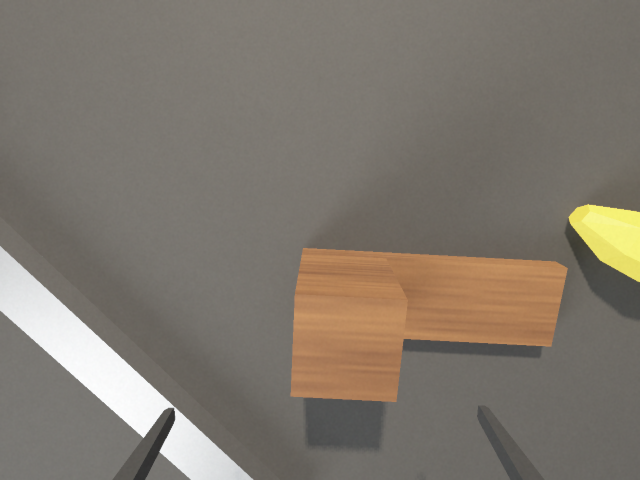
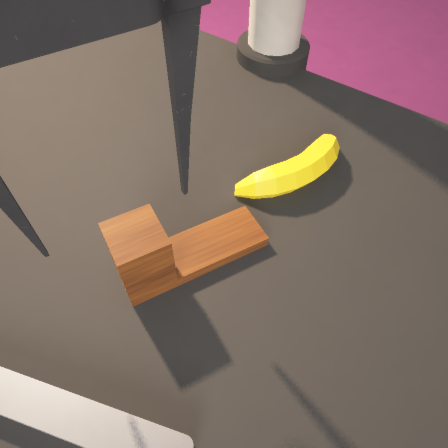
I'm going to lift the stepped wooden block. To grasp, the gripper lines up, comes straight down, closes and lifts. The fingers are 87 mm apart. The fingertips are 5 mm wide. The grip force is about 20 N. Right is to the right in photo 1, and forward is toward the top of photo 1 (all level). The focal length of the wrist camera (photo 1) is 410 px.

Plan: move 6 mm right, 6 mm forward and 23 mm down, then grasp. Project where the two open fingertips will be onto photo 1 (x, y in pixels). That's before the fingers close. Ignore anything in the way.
(214, 353) and (472, 351)

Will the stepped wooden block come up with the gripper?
No

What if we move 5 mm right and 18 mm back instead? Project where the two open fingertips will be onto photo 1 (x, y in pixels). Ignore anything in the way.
(198, 466) and (490, 464)

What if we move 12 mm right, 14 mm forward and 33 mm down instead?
(238, 318) and (482, 316)

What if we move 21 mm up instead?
(144, 471) and (510, 469)

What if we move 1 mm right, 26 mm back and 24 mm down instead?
(206, 432) and (447, 431)
